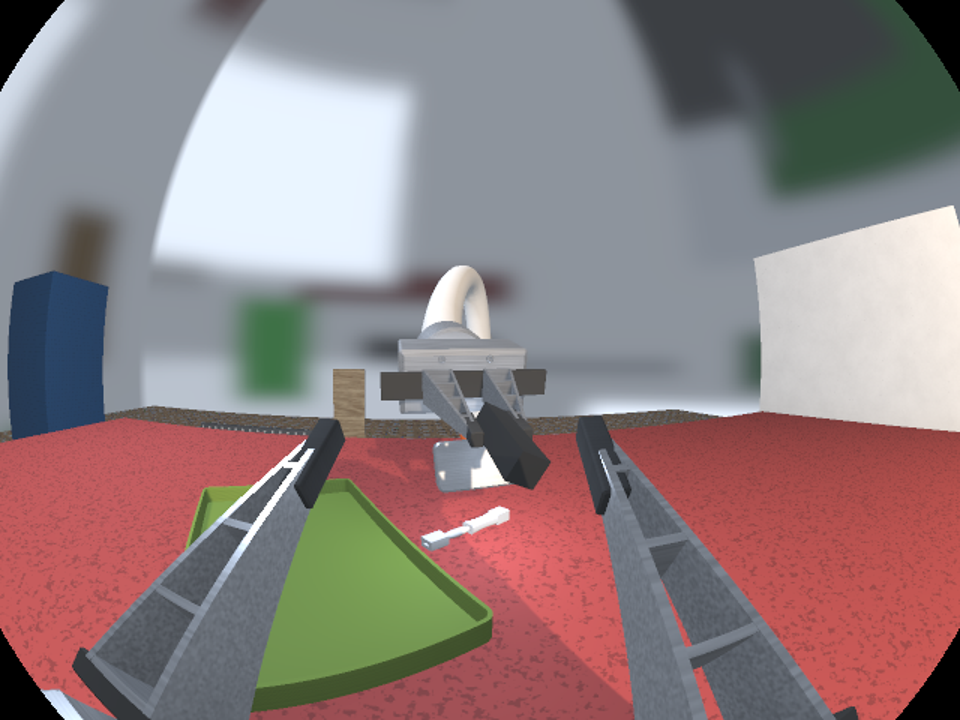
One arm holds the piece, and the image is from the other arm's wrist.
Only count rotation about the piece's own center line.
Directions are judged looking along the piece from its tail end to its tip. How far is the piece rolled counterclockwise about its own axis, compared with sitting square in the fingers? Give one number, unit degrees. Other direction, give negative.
27.3
